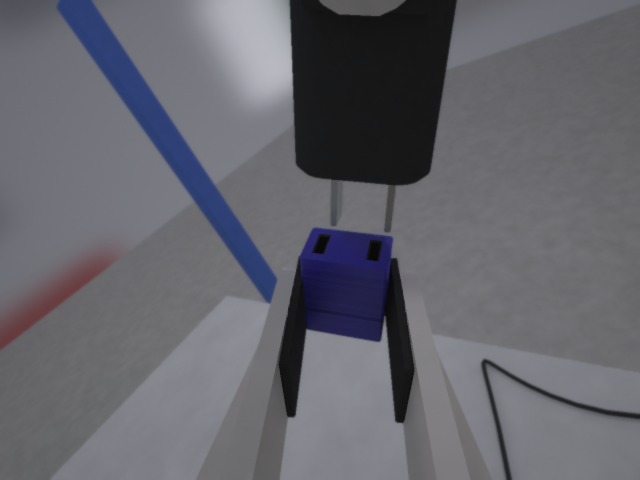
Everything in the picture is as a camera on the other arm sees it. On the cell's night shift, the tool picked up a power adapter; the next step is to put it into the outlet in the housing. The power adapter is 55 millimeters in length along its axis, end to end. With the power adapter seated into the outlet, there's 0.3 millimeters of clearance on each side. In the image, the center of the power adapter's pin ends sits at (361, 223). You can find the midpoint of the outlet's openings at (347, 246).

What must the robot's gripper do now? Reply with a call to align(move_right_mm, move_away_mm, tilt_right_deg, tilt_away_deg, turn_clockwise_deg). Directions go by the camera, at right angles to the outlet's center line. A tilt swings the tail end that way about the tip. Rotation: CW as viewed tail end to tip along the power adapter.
align(-3.2, -4.8, -1, -7, -1)
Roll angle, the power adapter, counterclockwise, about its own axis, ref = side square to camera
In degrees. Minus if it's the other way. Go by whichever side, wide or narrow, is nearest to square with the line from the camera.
-8
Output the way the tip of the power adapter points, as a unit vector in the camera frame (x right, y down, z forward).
[0.00, 0.86, 0.51]
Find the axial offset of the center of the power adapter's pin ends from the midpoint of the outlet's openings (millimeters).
3.4 mm
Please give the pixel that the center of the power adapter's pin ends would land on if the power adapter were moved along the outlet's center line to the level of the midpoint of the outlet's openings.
(361, 235)
